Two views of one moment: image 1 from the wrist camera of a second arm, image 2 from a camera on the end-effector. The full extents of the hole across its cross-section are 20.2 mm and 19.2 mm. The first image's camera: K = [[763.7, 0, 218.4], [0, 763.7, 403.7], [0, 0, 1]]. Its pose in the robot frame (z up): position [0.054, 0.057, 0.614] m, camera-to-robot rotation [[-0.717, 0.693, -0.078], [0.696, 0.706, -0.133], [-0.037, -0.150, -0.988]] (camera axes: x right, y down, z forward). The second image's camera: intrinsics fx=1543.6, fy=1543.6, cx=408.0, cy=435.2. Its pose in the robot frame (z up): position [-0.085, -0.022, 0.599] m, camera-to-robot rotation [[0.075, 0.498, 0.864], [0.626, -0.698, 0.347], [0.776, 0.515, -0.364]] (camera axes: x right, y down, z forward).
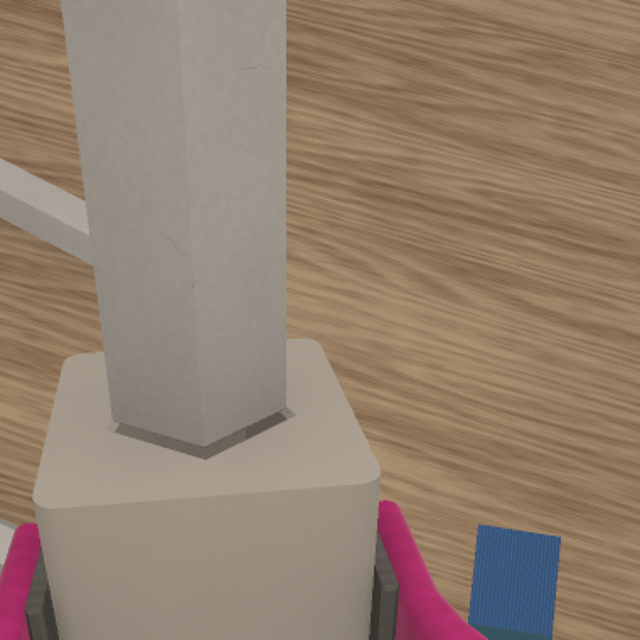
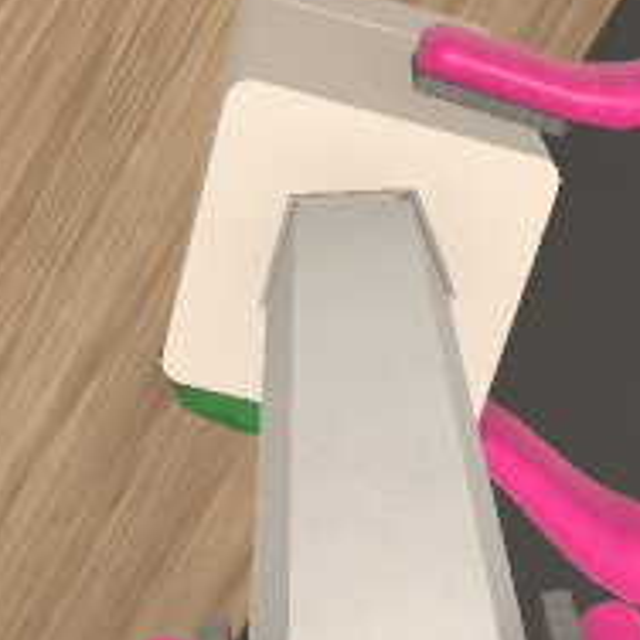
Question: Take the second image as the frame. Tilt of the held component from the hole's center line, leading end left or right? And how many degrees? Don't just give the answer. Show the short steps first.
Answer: Leading end at [356, 275]
50 mm back along its center line: [375, 501]
If it were straight, that would be at [376, 501]
The difference has a component of 0.2 px left
At about 12.69 px/mm, that's 0.2 / 12.69 = 0.0 mm
Its back end leans asin(0.0 / 50) = 0° that way
=> 0°

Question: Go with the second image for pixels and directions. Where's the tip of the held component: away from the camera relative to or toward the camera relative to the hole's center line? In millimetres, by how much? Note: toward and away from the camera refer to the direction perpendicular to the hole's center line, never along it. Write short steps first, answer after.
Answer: The second image: leading end at [356, 275], hole at [357, 273]
The first image: leading end at [198, 406], hole at [199, 407]
Let g be the gap along the axis, d the offset away from the second image's camera, and s the offset to the right in the second image
s ≈ -0.1 mm
In the second image it looks 0.1 mm out along the axis: 0.36 g + 0.93 d = 0.1
In the first image it looks 0.2 mm out along the axis: 0.88 g - 0.18 d - 0.44 s = 0.2
Solving: g = 0.2 mm, d = 0.0 mm
=> 0.0 mm

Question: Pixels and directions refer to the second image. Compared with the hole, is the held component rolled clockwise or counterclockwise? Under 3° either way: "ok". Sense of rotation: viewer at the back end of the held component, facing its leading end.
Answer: ok

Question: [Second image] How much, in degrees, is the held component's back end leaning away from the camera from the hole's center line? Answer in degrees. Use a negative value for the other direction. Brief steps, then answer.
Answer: If it were straight, the held component would be seen about 21° from end-on
It's seen about 21° from end-on
Its back end leans 21 - 21 = 0°
=> 0

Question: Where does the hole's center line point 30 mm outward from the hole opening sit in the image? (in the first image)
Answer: [183, 142]

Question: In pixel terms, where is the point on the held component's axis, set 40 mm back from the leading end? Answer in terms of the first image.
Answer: [175, 28]

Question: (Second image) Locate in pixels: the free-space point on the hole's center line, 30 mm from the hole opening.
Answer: [367, 391]

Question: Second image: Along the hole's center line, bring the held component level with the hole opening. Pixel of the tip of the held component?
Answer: [356, 274]

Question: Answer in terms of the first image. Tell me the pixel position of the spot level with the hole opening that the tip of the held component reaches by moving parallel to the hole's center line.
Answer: [198, 407]
